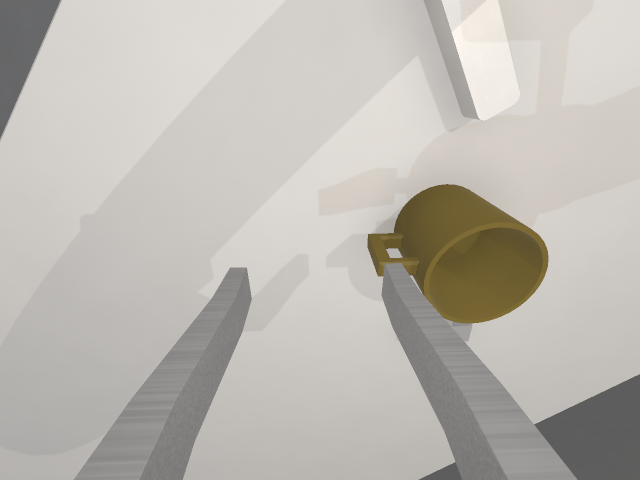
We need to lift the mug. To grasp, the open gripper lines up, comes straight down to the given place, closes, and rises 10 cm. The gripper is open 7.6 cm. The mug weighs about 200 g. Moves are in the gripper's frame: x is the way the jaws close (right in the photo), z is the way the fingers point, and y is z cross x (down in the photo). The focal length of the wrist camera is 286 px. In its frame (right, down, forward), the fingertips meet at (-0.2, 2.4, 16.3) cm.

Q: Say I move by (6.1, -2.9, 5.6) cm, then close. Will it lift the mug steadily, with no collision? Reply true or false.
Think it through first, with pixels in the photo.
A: Open fingertips: (347, 199) and (455, 197)
Their height above the table: 4.3 cm
Way in: a finger hits the mug at (489, 223).
Answer: false
